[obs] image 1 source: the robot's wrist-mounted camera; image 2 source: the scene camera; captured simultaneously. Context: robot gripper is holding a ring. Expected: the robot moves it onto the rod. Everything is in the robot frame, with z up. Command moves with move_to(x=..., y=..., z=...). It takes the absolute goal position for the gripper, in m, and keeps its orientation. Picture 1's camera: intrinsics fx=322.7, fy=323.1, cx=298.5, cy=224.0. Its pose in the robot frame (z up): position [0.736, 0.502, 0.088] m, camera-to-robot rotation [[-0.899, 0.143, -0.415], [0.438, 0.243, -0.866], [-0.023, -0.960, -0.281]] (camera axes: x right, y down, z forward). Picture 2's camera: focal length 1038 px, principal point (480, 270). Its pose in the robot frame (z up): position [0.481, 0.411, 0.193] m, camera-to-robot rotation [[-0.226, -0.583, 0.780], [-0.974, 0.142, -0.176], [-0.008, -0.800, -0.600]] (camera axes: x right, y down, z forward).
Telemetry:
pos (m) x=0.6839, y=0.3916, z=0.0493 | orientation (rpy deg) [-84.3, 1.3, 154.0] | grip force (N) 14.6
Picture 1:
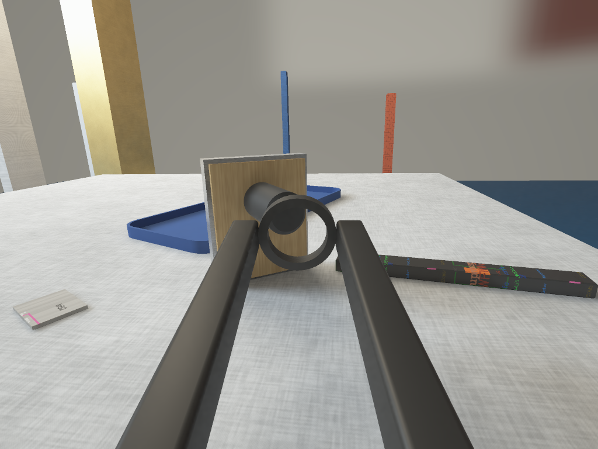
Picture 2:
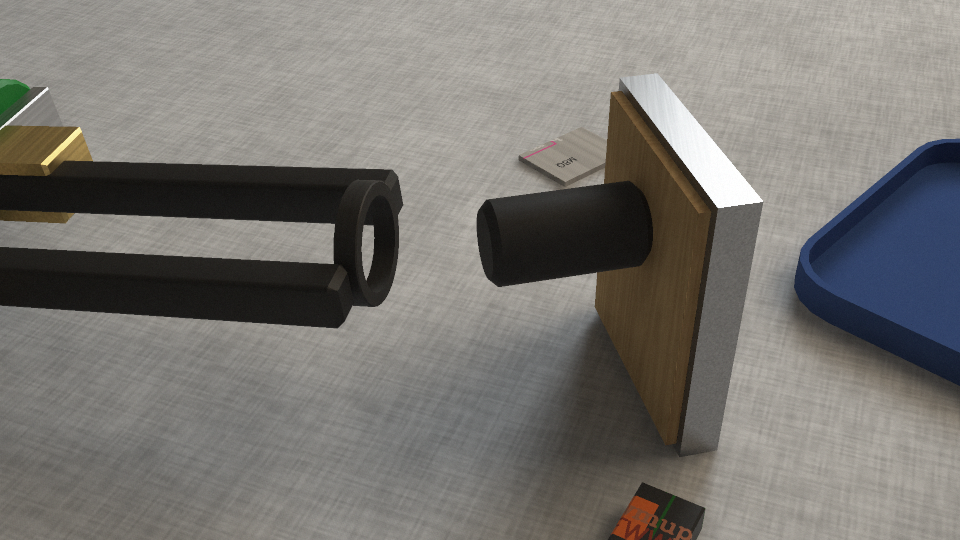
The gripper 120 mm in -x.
move_to(x=0.5639, y=0.3916, z=0.0493)
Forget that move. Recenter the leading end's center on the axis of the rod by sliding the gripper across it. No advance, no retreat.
move_to(x=0.6772, y=0.3916, z=0.0497)
